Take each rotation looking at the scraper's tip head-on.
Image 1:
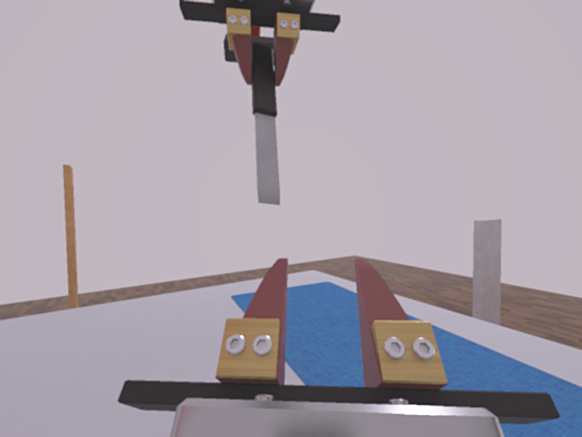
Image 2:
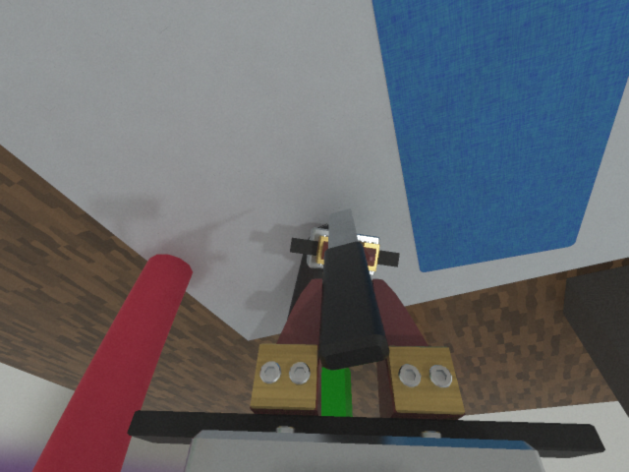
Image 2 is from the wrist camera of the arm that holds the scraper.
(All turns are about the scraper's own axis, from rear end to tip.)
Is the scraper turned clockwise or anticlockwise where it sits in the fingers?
Clockwise
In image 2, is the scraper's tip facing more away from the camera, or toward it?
Away
